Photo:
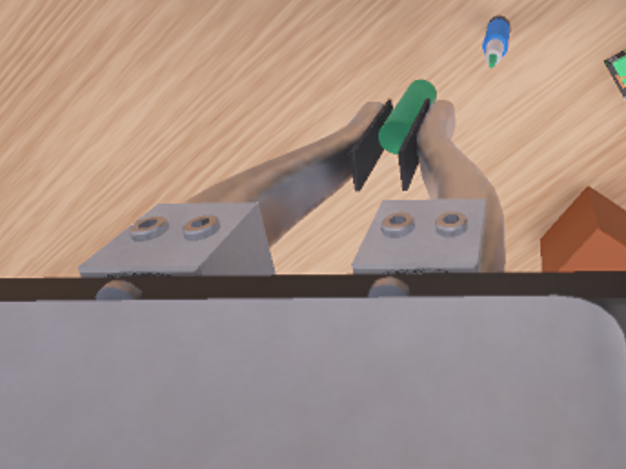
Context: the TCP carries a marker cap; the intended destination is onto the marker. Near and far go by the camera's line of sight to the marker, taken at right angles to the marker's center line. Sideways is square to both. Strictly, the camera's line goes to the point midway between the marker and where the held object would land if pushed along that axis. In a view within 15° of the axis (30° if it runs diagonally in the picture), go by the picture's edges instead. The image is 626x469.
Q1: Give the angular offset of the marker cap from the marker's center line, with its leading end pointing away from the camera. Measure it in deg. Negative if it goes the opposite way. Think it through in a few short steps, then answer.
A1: Leading end at (422, 93)
30 mm back along its center line: (402, 129)
If it were straight, that would be at (402, 129)
The difference has a component of 0.0 px toward the camera
At about 3.24 px/mm, that's 0.0 / 3.24 = 0.0 mm
Its rear end leans asin(0.0 / 30) = 0° that way
So: 0
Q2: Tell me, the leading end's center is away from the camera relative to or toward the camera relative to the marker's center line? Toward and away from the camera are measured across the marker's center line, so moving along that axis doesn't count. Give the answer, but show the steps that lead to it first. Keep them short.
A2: Leading end at (422, 93), marker at (491, 65)
Gap along the axis ≈ 6.5 mm
Pushed straight on, it lands at (425, 87)
Its miss has a component of 43.9 px away from the camera
Scale that way ≈ 2.76 px/mm
Offset = 43.9 / 2.76 = 15.9 mm
So: Away
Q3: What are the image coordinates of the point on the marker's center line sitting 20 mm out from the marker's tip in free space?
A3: (487, 84)
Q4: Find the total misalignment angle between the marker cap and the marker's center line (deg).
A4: 0°
